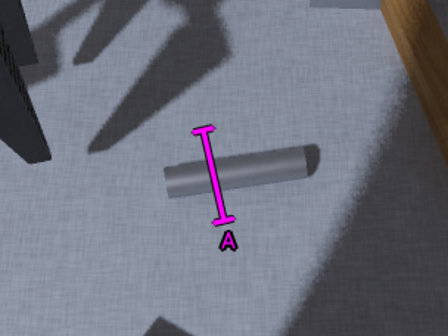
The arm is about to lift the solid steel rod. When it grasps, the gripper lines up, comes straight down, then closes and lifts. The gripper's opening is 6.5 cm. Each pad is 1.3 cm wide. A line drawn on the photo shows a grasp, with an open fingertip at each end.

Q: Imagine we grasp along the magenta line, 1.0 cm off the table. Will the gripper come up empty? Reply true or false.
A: false
